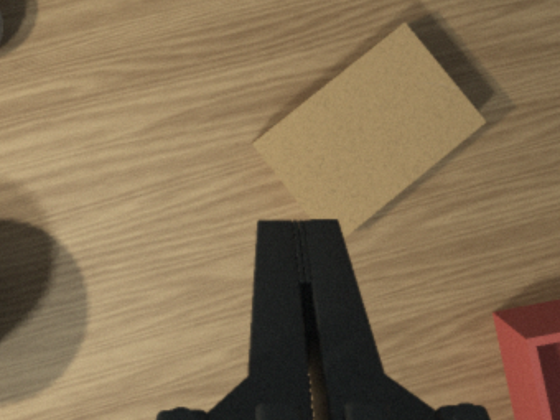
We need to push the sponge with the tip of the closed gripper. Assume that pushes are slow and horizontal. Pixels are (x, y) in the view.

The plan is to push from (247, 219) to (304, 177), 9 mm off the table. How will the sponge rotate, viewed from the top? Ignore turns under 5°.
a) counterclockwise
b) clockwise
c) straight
c
